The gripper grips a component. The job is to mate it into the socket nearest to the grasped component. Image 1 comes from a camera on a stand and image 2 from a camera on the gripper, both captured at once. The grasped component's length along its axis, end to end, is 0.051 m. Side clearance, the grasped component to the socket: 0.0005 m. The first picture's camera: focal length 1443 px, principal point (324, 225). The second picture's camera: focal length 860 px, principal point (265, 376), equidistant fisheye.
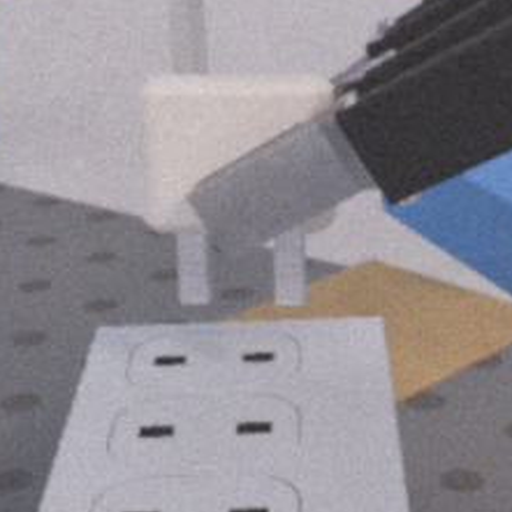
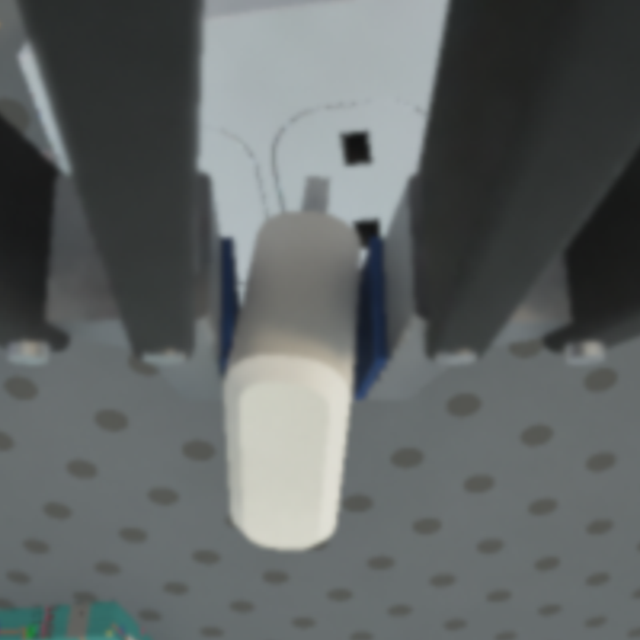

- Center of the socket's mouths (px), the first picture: (205, 429)
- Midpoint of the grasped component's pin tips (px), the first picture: (243, 304)
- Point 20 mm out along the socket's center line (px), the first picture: (199, 348)
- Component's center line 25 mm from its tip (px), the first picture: (239, 196)
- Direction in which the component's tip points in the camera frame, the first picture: [0.03, 0.97, 0.25]
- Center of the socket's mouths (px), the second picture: (362, 192)
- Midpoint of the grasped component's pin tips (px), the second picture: (315, 240)
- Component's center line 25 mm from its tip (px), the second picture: (301, 340)
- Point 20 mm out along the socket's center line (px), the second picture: (367, 253)
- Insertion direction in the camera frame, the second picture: [0.03, -0.74, 0.68]
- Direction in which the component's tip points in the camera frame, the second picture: [0.13, -0.74, 0.66]
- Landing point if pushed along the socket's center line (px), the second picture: (314, 158)
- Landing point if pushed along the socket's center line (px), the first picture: (249, 410)

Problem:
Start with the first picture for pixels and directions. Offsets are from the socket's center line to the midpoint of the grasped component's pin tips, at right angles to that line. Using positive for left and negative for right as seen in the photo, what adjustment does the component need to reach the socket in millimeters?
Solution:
+10 mm

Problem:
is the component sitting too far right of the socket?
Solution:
yes

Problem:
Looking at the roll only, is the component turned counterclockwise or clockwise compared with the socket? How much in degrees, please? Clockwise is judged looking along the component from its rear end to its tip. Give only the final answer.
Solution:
10 degrees clockwise

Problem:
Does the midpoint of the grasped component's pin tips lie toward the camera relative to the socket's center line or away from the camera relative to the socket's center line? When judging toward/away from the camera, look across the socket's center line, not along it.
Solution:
Away

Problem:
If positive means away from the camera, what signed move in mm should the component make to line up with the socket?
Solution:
-8 mm

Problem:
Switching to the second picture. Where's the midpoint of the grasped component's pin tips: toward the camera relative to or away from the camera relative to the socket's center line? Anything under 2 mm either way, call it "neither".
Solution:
Toward

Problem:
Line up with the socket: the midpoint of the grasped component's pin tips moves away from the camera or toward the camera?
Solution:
Away

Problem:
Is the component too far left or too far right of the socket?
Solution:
left
